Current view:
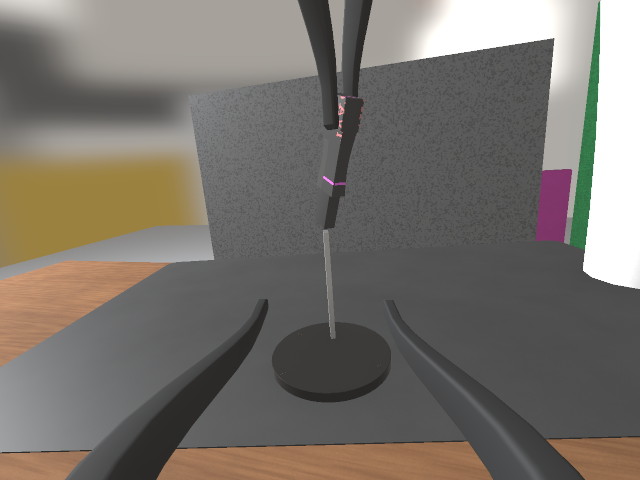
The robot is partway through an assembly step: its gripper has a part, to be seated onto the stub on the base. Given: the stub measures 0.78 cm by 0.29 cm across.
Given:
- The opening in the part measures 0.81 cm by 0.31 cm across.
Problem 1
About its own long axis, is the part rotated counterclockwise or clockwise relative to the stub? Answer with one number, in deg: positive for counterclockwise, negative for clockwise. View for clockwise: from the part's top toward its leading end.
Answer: 26
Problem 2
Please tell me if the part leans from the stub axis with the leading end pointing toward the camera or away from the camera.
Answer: Away
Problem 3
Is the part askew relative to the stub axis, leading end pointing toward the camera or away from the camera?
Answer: Away
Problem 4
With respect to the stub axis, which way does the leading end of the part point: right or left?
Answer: Left
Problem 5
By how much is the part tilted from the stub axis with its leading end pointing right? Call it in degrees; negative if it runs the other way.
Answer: -12
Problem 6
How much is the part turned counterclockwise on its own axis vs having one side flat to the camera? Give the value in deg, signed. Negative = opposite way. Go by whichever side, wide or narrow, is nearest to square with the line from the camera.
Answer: 33
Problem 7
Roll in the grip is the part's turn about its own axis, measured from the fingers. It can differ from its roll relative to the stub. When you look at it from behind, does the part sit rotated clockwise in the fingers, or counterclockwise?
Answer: clockwise
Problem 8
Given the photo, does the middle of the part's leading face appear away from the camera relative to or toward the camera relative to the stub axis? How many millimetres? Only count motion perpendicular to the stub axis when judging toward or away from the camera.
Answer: Unclear from this view: probably between 5.0 mm toward and 7.0 mm away. A closer look or another angle would help.
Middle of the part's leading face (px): [324, 223]
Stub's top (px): [325, 231]
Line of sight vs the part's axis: 63 degrees
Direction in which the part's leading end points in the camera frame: [-0.14, 0.86, 0.50]
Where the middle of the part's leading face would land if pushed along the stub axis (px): [324, 230]
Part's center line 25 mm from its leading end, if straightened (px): [321, 180]
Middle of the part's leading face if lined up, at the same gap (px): [325, 224]
